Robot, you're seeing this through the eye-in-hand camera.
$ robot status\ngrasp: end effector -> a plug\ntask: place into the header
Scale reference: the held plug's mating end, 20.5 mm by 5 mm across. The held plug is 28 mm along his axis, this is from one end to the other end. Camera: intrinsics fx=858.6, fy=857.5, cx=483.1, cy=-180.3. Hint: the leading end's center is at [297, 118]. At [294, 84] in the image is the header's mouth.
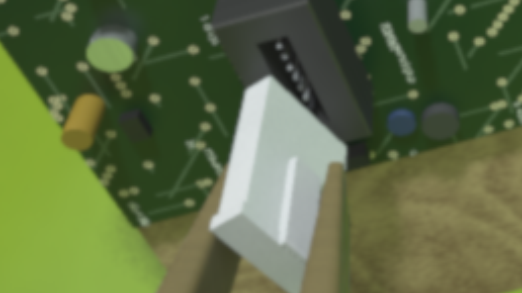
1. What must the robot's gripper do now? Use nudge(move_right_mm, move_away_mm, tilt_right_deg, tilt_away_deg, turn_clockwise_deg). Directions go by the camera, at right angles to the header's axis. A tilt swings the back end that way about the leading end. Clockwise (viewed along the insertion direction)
nudge(-1.3, -7.1, 0, 1, 18)

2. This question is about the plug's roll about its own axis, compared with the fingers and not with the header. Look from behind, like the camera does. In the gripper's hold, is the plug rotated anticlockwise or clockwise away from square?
It's rotated anticlockwise by 32 degrees.

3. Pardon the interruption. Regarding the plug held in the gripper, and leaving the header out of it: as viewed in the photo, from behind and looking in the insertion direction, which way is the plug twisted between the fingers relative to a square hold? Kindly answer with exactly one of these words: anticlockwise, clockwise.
anticlockwise
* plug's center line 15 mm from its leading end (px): [287, 190]
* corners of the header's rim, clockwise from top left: [255, 44], [287, 35], [331, 123], [301, 131]
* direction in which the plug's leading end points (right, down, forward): [-0.09, -0.44, 0.90]
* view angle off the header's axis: 45 deg
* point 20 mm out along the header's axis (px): [280, 184]
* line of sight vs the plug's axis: 45 deg

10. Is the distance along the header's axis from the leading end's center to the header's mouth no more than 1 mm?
yes
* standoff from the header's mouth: 0 mm
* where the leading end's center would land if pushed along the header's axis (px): [297, 116]
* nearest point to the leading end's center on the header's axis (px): [294, 86]
